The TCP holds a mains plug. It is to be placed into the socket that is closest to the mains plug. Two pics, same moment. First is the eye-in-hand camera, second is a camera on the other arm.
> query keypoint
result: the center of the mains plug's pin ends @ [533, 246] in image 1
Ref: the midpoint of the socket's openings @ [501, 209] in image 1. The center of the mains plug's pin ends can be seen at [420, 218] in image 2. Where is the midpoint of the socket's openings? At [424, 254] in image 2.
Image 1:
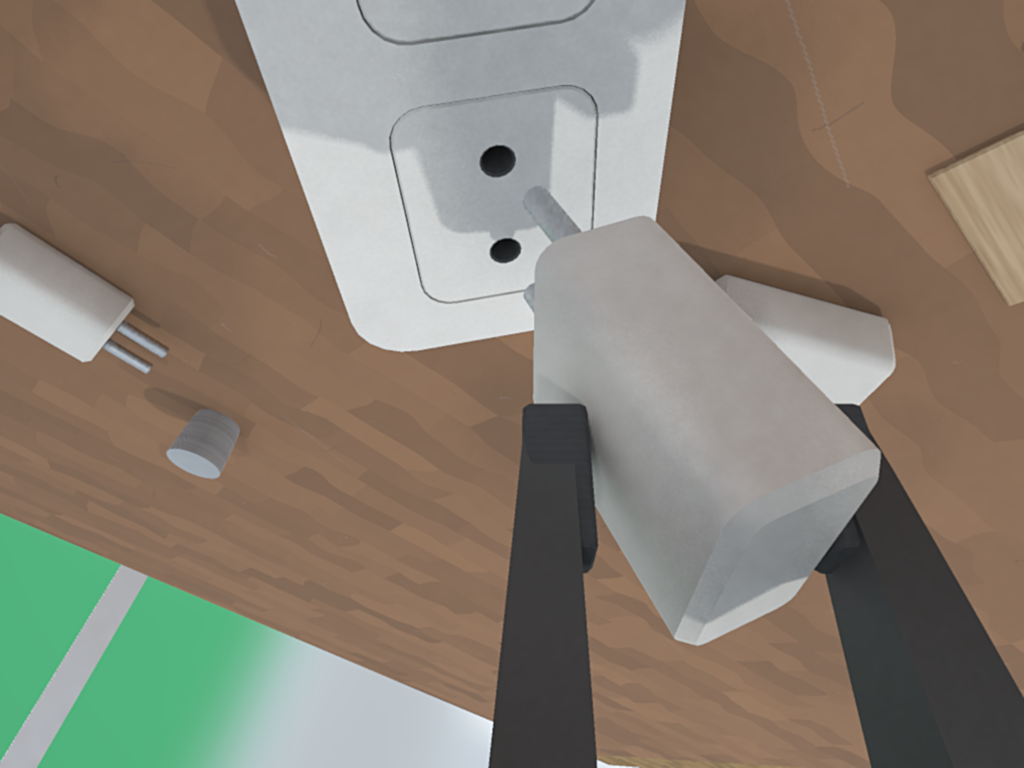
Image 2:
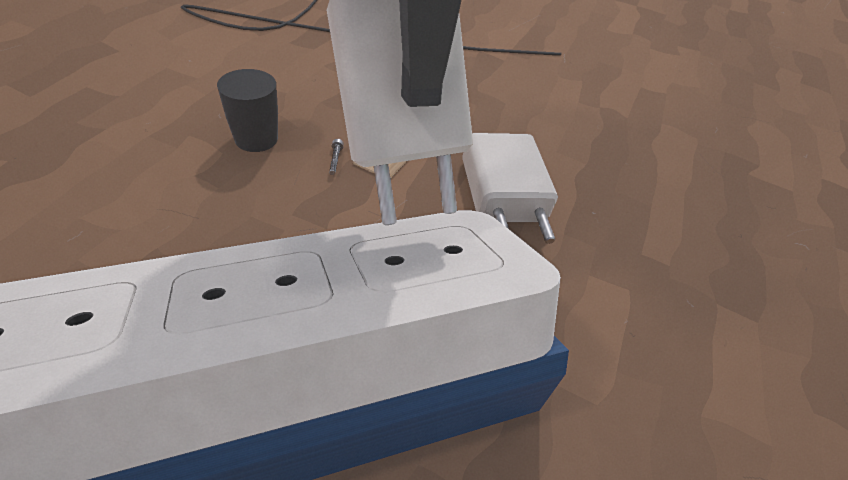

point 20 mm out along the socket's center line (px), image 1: [523, 287]
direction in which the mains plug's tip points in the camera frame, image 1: [-0.40, -0.69, 0.61]
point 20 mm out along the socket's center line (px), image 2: [422, 193]
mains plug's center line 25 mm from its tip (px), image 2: [409, 134]
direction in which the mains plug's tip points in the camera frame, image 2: [0.13, 0.96, 0.24]
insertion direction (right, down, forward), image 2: [0.02, 0.90, 0.44]
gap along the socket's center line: 10.7 mm
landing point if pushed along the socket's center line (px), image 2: [421, 250]
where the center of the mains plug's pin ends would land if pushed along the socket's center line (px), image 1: [521, 207]
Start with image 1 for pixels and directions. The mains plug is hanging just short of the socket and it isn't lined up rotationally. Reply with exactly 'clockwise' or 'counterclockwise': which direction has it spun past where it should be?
clockwise
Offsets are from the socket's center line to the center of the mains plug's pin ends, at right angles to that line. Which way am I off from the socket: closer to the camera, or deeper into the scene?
Deeper into the scene.
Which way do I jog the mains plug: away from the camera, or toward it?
toward
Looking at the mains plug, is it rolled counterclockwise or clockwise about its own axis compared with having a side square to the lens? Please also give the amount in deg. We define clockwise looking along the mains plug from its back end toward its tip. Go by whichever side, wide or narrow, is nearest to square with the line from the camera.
clockwise, 29°
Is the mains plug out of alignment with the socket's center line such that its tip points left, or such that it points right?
left
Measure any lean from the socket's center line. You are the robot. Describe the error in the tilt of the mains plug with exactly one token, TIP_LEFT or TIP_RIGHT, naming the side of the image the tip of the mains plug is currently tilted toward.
TIP_LEFT
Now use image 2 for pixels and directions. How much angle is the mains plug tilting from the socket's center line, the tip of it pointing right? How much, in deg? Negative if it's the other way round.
+6
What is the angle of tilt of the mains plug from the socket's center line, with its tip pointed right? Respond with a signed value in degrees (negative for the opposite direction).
+6
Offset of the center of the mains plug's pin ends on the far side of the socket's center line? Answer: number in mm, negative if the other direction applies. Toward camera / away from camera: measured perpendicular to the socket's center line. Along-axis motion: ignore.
+3.4
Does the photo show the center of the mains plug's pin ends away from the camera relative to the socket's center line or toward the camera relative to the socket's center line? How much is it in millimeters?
away, 3.4 mm
